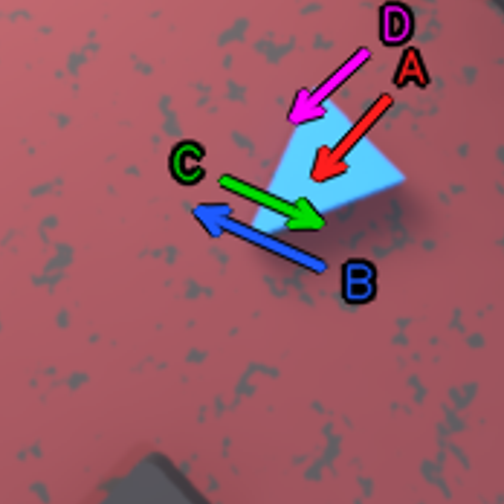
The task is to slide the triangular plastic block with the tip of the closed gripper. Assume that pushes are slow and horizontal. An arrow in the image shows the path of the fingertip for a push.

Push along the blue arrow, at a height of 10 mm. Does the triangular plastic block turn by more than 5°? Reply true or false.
true
